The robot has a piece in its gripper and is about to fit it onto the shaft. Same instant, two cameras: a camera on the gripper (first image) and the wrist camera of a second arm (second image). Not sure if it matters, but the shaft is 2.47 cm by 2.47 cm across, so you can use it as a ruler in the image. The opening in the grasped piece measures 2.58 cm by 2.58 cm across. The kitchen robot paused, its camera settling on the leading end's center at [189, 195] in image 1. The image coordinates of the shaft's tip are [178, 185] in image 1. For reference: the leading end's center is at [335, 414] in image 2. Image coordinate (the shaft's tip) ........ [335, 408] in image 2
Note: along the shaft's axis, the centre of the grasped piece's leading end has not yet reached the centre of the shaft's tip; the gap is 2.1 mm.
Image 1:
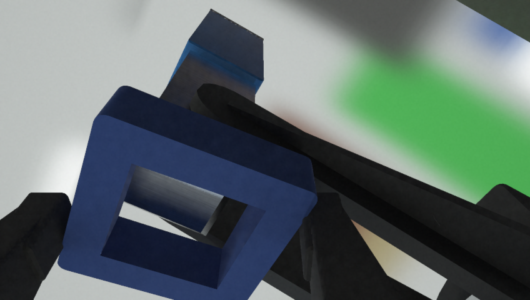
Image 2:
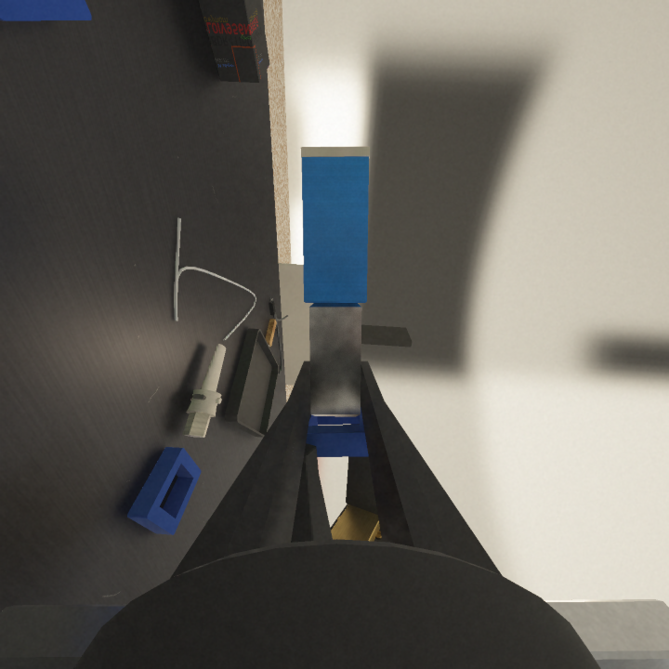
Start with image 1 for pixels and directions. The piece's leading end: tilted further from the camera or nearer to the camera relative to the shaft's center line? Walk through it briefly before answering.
Leading end at [189, 195]
10 mm back along its center line: [181, 227]
If it were straight, that would be at [181, 224]
The difference has a component of 3.1 px further from the camera
At about 3.86 px/mm, that's 3.1 / 3.86 = 0.8 mm
Its back end leans asin(0.8 / 10) = 5° that way, so its leading end points nearer to the camera
So: Nearer
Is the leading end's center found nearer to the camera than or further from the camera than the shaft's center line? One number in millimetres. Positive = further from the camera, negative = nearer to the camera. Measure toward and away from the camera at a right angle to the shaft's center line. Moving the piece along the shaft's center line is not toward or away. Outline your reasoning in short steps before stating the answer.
Image 1: leading end at [189, 195], shaft at [178, 185]
Image 2: leading end at [335, 414], shaft at [335, 408]
Let g be the gap along the axis, d the offset away from image 1's camera, and s the offset to the right in image 1
s ≈ 3.1 mm
In image 1 it looks 1.5 mm out along the axis: 0.59 g + 0.81 d - 0.02 s = 1.5
In image 2 it looks 3.2 mm out along the axis: 0.92 g + 0.08 d + 0.39 s = 3.2
Solving: g = 2.1 mm, d = 0.4 mm
So: 0.4
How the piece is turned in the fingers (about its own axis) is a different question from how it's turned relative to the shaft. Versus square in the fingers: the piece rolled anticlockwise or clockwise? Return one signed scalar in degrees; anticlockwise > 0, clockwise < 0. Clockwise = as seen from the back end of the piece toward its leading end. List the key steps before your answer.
Across its leading end, its midline runs from [96, 163] to [272, 224]
Square in the fingers, that would run from [97, 195] to [281, 195]
So it's rolled about 25° clockwise
So: -25
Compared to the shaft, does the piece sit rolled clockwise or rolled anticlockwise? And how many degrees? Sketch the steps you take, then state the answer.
Across its leading end, its midline runs from [96, 163] to [272, 224]
Matched to the shaft, that would run from [98, 158] to [269, 228]
So it's rolled about 4° anticlockwise
So: Anticlockwise, 4 degrees
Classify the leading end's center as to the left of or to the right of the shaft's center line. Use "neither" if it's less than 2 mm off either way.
Right
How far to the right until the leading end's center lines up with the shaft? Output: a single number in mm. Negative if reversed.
-3.1
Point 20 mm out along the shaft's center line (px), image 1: [157, 247]
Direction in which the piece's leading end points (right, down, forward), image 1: [0.00, -0.54, 0.84]
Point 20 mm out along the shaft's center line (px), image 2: [336, 442]
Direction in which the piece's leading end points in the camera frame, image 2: [-0.08, -0.99, -0.10]
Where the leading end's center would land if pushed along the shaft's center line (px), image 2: [335, 410]
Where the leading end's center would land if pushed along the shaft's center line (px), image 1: [191, 190]
